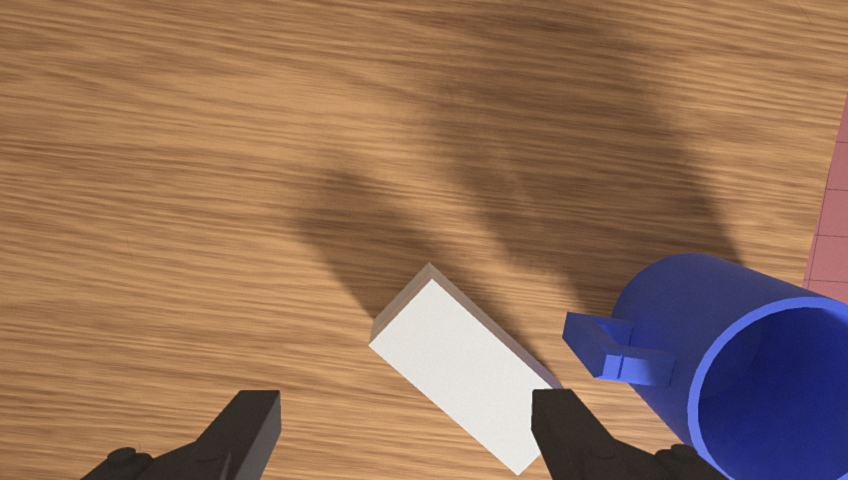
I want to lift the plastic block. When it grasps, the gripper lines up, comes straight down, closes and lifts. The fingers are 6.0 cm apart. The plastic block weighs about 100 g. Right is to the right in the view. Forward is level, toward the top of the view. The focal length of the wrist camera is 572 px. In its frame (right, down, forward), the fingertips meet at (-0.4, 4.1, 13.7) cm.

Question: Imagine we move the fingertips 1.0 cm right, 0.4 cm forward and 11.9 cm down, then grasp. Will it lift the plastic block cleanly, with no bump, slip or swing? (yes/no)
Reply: no

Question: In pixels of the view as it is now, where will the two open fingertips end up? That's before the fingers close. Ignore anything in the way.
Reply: (362, 280) and (497, 280)

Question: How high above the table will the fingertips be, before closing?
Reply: 1.0 cm

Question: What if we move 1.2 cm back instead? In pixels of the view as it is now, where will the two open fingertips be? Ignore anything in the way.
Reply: (282, 456) and (530, 454)
